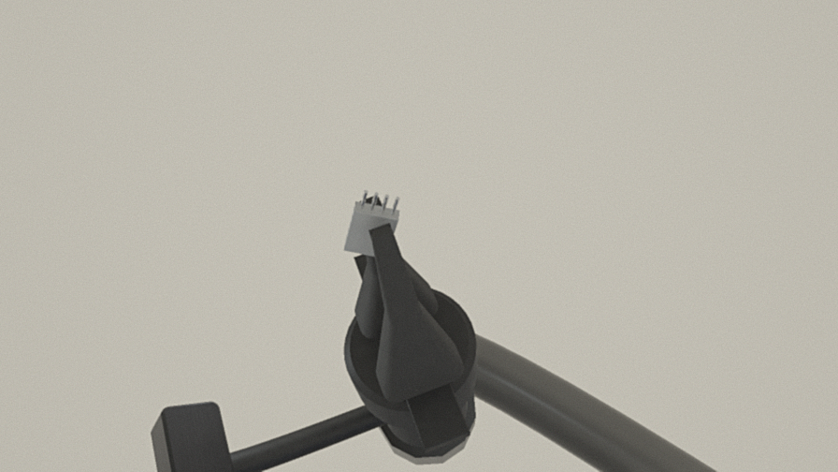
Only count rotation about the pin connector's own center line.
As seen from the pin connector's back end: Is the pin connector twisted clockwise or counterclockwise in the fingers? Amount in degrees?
Counterclockwise, 25°
